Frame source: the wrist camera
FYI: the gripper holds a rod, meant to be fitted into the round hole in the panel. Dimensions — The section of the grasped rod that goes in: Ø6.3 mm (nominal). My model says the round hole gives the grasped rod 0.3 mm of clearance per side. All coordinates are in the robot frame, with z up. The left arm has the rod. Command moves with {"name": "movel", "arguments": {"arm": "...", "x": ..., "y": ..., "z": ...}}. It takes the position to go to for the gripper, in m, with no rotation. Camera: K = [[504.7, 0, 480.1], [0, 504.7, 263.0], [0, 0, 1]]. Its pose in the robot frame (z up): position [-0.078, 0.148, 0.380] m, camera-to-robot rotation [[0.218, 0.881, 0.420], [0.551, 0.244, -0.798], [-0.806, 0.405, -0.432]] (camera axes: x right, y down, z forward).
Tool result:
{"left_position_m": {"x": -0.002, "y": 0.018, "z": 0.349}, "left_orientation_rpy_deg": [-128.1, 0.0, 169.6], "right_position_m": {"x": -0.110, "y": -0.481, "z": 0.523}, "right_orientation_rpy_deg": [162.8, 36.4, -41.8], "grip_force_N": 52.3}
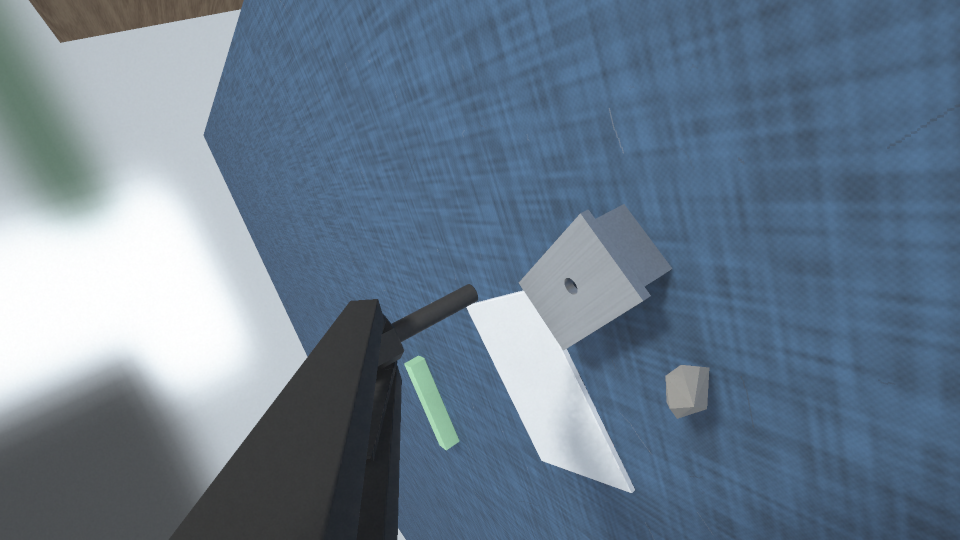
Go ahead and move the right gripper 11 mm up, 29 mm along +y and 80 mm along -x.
{"name": "movel", "arguments": {"arm": "right", "x": -0.190, "y": -0.452, "z": 0.534}}
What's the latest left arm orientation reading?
[-128.1, 0.0, 169.6]
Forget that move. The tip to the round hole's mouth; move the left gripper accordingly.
{"name": "movel", "arguments": {"arm": "left", "x": 0.015, "y": 0.018, "z": 0.309}}
